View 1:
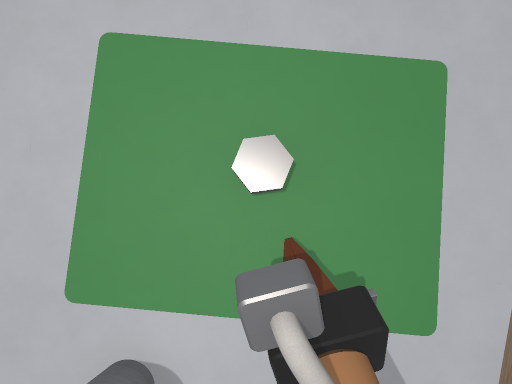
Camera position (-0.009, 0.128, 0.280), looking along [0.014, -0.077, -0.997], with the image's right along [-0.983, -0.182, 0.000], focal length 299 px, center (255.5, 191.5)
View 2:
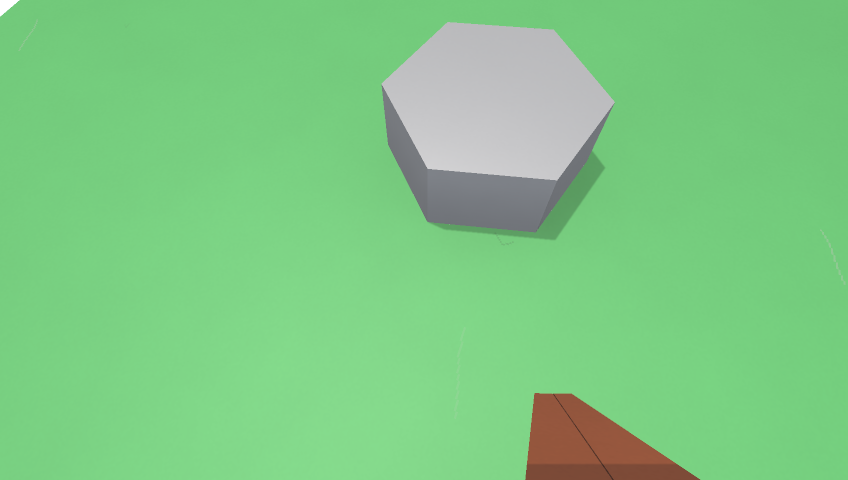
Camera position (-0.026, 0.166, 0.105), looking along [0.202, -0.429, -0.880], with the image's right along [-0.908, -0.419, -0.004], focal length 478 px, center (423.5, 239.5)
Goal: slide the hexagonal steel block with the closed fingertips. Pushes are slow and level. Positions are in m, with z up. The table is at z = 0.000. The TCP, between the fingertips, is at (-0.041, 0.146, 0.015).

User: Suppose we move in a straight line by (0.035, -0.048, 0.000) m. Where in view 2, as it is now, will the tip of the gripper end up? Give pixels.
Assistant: (469, 159)

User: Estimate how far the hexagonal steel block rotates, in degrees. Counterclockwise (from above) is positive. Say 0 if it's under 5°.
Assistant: -7
